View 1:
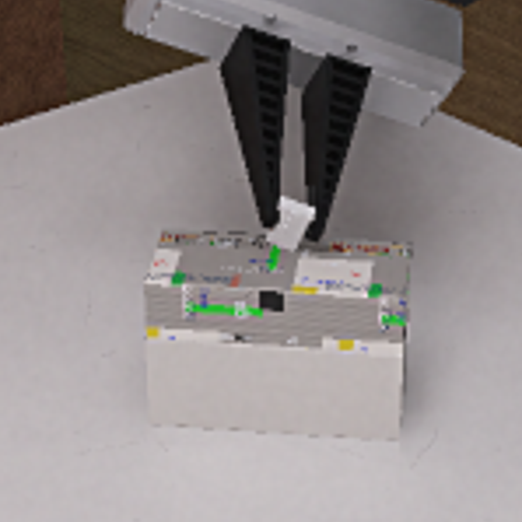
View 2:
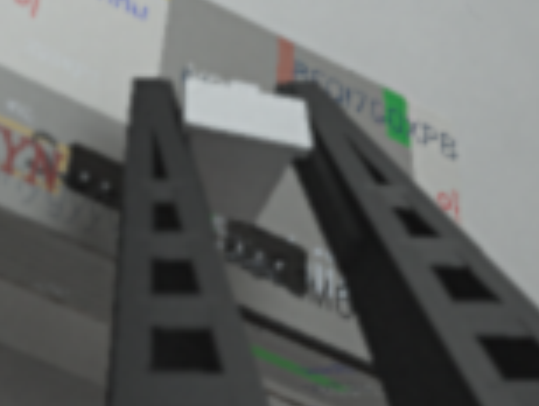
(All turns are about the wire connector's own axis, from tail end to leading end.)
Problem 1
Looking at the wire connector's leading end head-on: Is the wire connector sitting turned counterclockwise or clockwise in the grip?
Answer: Counterclockwise
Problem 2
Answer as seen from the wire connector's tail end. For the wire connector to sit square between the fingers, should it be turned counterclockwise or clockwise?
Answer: Counterclockwise
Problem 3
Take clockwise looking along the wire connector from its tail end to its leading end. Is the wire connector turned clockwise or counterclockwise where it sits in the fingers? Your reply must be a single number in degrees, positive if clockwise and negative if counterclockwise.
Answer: +10
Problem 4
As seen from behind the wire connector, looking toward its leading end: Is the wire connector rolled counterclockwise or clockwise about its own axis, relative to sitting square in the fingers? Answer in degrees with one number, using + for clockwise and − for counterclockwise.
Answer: +10
